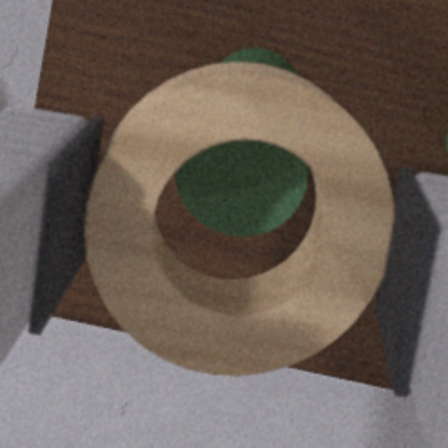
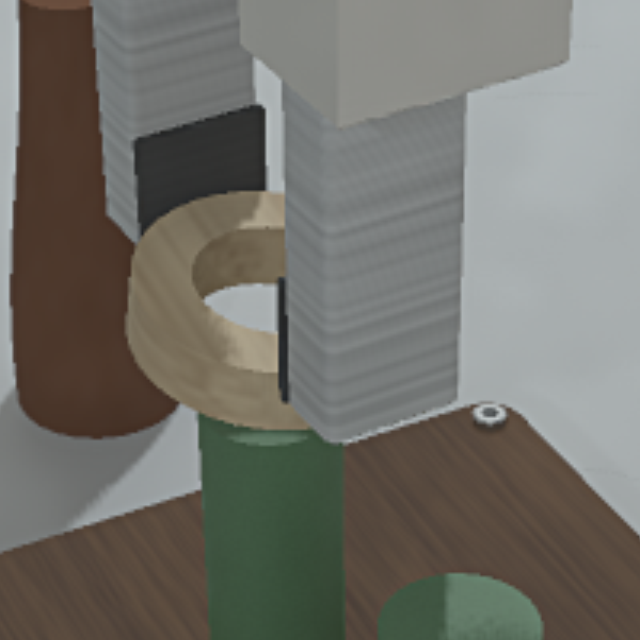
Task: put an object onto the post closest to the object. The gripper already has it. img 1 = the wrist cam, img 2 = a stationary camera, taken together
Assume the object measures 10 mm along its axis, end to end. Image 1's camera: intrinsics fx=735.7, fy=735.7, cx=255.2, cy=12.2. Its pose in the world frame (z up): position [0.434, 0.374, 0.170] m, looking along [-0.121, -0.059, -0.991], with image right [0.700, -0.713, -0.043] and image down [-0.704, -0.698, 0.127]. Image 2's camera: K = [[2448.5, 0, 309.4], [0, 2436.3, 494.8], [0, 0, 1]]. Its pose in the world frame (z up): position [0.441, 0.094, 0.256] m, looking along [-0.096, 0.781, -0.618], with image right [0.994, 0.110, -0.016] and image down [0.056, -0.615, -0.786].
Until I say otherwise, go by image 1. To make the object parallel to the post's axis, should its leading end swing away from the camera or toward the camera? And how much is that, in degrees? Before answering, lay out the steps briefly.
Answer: Leading end at [236, 200]
10 mm back along its center line: [243, 229]
If it were straight, that would be at [230, 233]
The difference has a component of 5.7 px toward the camera
At about 8.12 px/mm, that's 5.7 / 8.12 = 0.7 mm
Its back end leans asin(0.7 / 10) = 4° that way, so its leading end points away from the camera
Answer: 4° toward
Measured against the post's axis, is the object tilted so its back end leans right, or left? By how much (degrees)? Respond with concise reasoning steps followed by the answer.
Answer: Leading end at [236, 200]
10 mm back along its center line: [243, 229]
If it were straight, that would be at [230, 233]
The difference has a component of 12.6 px right
At about 8.53 px/mm, that's 12.6 / 8.53 = 1.5 mm
Its back end leans asin(1.5 / 10) = 9° that way, so its leading end points left
Answer: 9° right
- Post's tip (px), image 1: [241, 173]
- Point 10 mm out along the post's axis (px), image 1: [236, 199]
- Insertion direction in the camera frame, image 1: [0.04, -0.13, 0.99]
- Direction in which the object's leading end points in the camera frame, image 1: [-0.11, -0.08, 0.99]
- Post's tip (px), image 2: [269, 401]
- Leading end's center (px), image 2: [267, 336]
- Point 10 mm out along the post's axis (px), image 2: [267, 338]
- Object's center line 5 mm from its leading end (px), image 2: [272, 306]
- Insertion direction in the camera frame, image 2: [0.02, 0.79, 0.62]
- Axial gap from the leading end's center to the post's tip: 10.4 mm
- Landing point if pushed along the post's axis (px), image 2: [269, 401]
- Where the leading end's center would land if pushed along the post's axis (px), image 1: [241, 173]
